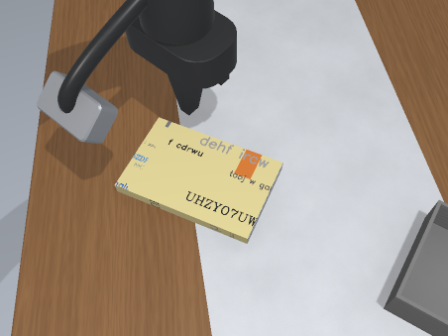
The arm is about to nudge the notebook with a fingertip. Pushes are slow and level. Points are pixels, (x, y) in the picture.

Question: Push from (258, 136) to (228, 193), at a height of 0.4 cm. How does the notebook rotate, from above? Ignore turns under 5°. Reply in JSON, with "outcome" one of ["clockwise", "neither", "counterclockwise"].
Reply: {"outcome": "clockwise"}
